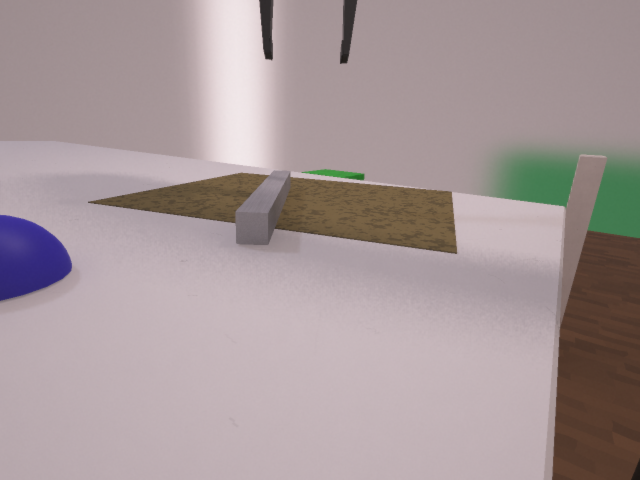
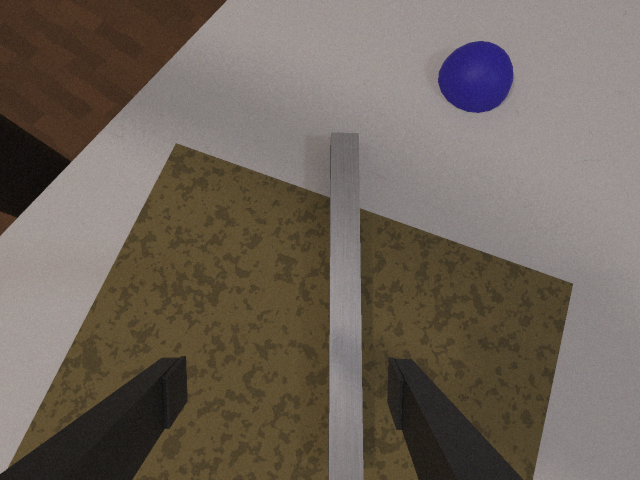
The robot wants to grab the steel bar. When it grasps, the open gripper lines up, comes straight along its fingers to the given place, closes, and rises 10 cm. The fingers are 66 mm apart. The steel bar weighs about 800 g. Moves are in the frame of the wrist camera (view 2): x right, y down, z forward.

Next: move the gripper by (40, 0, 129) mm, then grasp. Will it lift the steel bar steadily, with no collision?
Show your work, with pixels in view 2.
Open fingertips: (314, 305) and (410, 306)
Their height above the table: 12 mm
Way in: clear.
The fingers overlap it by 13 mm from their tips.
Width at the pads: 21 mm
Once gripped, the pads press on it head-on.
Weight: about 800 g
Center of mass: (344, 288)
The pads can hold that.
Answer: Yes

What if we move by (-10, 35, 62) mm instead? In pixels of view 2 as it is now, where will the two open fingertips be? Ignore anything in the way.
(213, 400) and (344, 401)

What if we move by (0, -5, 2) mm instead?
(189, 361) and (386, 363)

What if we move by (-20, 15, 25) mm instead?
(160, 392) and (326, 393)

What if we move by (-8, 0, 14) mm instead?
(180, 363) and (359, 364)
